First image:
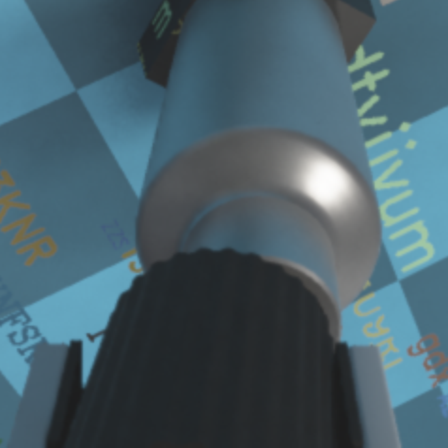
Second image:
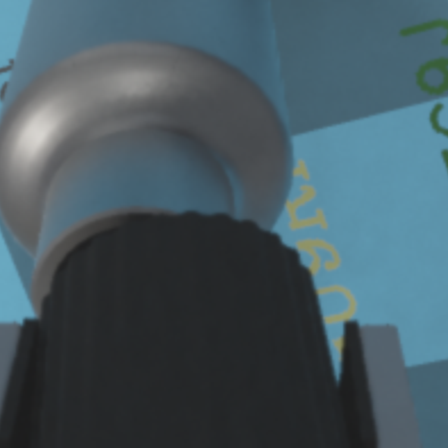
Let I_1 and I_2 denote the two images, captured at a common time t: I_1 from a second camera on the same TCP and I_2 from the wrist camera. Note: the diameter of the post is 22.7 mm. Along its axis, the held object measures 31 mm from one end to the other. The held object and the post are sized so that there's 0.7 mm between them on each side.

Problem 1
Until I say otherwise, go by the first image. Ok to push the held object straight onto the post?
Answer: No. Tilt the held object's tail end 3.4° right and 3.1° away from the camera, pivoting on its leading end. Shift the held object 4.8 mm right. Then guide it straight on.
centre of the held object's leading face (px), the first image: [219, 350]
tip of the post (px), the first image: [257, 330]
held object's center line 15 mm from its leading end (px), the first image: [205, 440]
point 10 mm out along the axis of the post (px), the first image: [256, 388]
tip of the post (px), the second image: [136, 294]
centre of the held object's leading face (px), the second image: [180, 319]
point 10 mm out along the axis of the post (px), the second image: [132, 368]
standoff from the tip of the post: 3.7 mm
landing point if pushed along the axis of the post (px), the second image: [180, 293]
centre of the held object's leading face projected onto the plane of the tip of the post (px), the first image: [221, 329]
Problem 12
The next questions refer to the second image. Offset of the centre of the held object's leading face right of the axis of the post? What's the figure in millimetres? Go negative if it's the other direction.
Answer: 4.8
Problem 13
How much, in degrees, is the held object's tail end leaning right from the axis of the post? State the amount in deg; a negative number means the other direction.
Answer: 3.4
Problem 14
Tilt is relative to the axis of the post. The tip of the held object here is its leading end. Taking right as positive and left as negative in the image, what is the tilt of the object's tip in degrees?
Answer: -3.4°
